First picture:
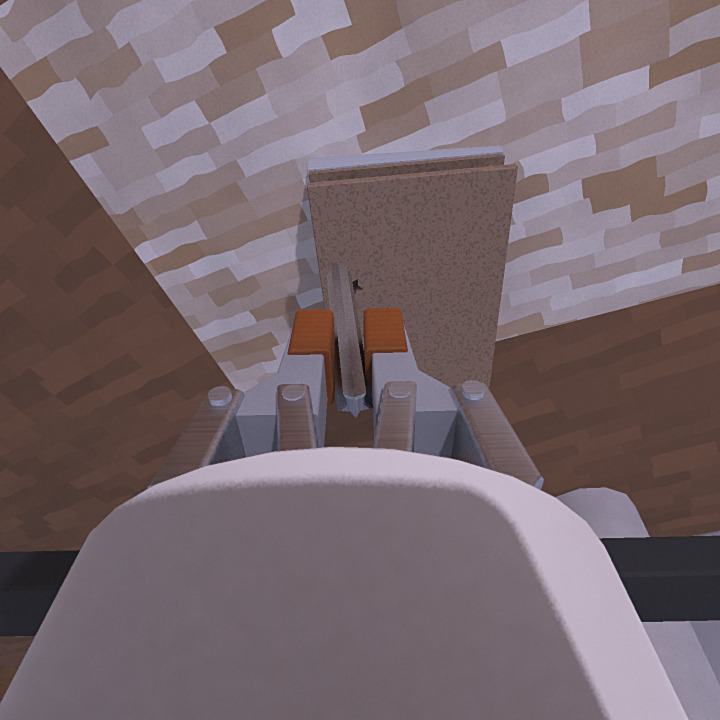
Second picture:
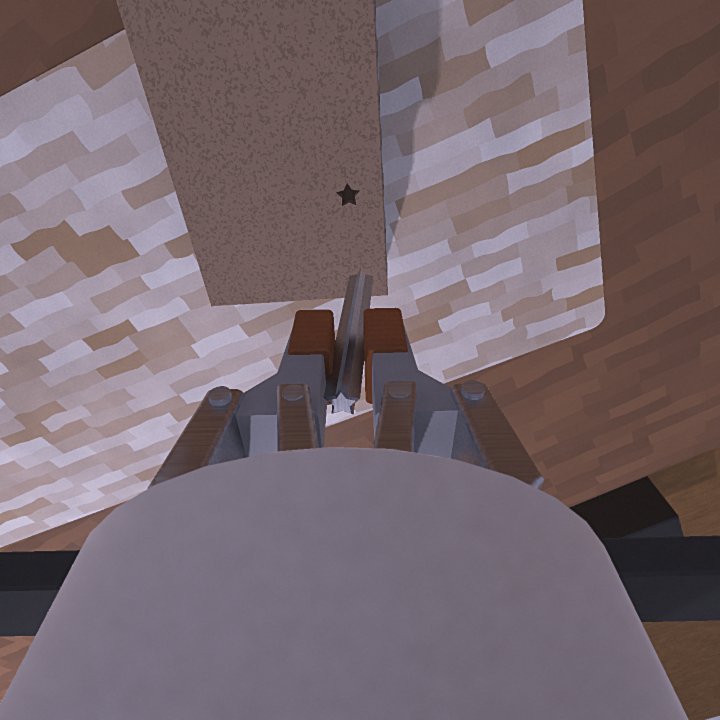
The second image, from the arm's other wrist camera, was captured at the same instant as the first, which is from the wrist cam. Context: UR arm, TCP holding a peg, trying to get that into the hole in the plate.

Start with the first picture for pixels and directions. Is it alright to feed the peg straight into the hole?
Not yet. Tilt the peg's tail end 3° left, pivoting on its leading end. Turn it 3° counterclockwise, as seen from its tail end. Shift the peg 5.1 mm right and 21.3 mm farther from the camera. Then guide it straight in.
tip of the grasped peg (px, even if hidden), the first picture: (338, 269)
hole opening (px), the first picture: (352, 287)
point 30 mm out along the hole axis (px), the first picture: (354, 325)
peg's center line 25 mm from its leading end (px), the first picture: (343, 307)
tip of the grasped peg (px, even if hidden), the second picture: (361, 278)
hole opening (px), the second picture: (348, 195)
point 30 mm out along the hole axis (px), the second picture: (344, 222)
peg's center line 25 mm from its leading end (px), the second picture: (356, 312)
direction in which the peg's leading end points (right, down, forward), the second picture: [0.07, -0.57, 0.82]
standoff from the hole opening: 26.9 mm
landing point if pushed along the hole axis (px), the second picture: (362, 249)
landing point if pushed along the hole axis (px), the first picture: (338, 240)
